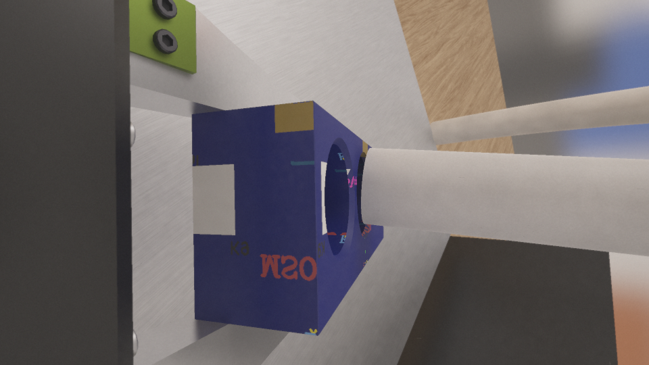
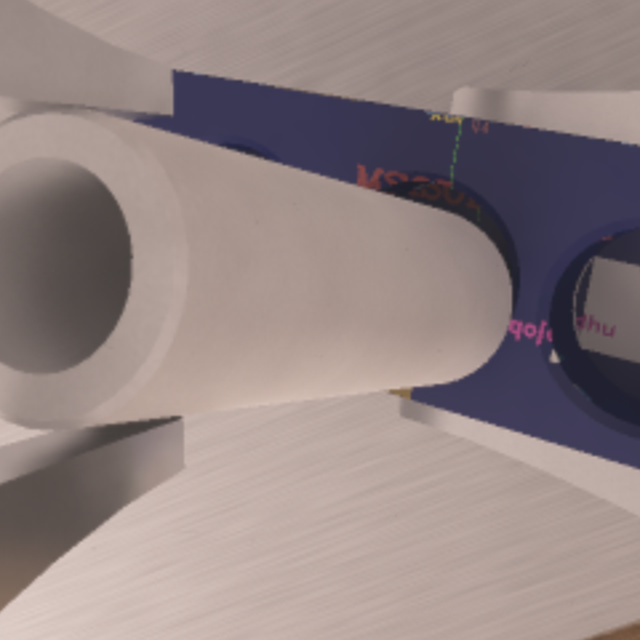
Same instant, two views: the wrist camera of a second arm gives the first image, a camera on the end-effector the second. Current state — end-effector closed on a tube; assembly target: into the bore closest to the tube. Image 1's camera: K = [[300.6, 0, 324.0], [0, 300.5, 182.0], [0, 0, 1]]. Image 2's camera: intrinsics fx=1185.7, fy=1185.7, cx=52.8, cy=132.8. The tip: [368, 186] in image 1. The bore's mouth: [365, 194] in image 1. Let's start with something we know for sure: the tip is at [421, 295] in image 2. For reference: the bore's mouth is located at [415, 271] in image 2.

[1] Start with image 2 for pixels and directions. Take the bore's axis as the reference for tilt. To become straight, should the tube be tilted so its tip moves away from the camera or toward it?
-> It should be tilted so its tip moves toward the camera.
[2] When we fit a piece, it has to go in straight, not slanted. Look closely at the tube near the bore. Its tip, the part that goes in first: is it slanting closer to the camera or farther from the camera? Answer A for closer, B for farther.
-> B
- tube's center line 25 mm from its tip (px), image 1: [423, 190]
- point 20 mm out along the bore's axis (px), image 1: [407, 194]
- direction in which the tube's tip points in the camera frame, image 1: [-0.95, -0.07, 0.29]
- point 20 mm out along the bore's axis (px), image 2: [382, 277]
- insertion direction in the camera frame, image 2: [0.57, 0.04, 0.82]
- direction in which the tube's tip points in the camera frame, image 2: [0.56, 0.14, 0.82]
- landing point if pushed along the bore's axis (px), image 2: [424, 294]
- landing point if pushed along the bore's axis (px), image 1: [364, 186]
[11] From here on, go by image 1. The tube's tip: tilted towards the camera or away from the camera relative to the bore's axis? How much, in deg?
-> 1° towards
